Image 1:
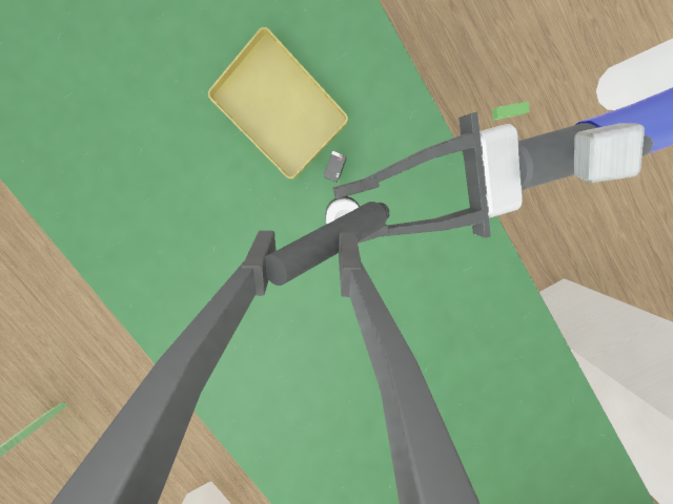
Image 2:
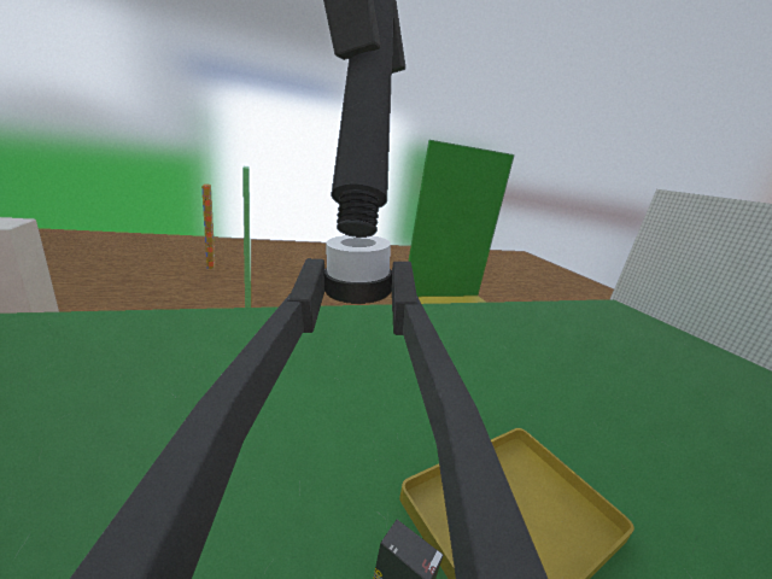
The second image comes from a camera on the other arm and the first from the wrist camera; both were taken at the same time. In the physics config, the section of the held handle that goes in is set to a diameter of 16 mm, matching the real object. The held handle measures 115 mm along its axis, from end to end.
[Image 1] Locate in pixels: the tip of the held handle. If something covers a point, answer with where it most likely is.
(380, 212)
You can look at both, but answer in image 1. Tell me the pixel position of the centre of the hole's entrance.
(344, 219)
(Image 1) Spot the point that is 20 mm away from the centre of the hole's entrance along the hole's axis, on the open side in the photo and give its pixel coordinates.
(345, 224)
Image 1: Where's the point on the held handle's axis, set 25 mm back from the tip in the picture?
(365, 220)
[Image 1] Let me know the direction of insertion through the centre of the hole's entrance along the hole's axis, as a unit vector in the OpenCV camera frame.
[-0.01, -0.29, 0.96]
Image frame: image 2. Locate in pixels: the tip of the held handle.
(356, 230)
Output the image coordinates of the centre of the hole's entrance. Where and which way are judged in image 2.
(358, 242)
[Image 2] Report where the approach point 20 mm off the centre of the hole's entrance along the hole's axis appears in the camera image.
(358, 198)
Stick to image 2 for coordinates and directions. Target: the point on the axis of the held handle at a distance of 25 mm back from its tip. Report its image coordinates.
(361, 169)
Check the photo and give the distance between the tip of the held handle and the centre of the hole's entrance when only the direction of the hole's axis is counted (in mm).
12.2
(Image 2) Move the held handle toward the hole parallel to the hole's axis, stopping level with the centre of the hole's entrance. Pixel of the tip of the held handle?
(356, 261)
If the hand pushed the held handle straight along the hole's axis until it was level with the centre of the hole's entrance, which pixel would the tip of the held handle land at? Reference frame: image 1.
(378, 209)
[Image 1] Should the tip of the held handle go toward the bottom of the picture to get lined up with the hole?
Yes
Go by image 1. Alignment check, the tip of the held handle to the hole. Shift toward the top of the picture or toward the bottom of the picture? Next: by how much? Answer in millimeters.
8.0 mm down
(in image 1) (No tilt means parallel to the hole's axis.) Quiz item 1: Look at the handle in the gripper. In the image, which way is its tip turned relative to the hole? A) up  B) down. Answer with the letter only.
A
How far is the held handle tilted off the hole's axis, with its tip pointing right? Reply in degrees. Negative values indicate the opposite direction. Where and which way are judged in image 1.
34
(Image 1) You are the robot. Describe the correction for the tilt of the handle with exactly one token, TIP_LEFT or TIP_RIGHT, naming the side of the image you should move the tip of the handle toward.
TIP_LEFT
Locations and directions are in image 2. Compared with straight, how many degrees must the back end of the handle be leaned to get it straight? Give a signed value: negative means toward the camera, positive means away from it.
-34°
